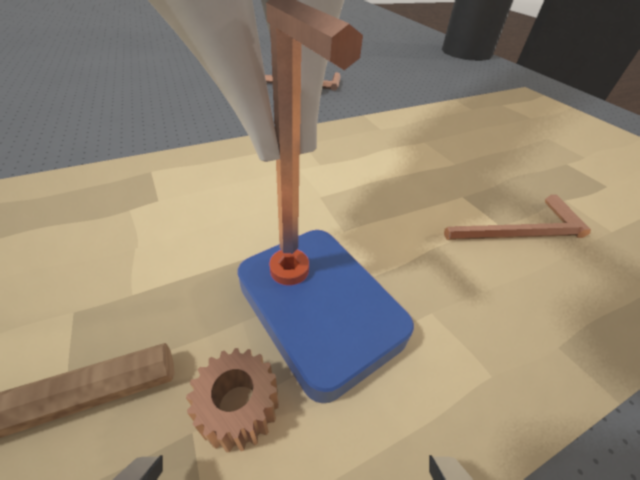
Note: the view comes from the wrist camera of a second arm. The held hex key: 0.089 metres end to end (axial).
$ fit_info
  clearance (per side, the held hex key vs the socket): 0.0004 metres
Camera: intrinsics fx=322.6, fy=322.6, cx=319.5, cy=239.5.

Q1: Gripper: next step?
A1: Roll the held hex key 7° counterclockwise, as seen from its upper end. Then push it straight in.
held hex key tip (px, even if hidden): (288, 248)
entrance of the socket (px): (289, 262)
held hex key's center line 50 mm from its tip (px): (287, 142)
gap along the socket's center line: 9.2 mm
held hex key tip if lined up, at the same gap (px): (288, 248)
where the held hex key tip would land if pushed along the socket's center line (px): (289, 262)
